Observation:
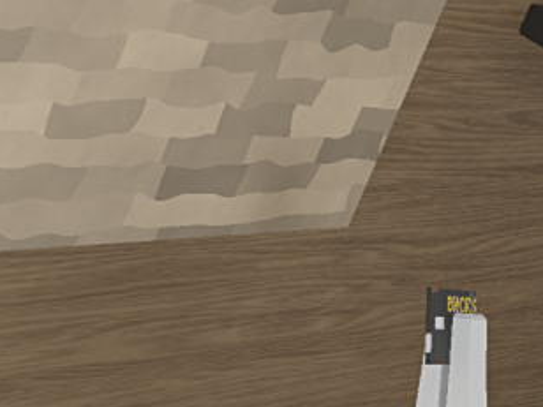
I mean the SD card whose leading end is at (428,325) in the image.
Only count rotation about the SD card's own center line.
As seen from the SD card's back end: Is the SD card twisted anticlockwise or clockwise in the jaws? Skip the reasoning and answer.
Clockwise
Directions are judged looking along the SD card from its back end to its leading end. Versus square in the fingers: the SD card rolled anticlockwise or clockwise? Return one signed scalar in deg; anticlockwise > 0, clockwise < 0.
-3
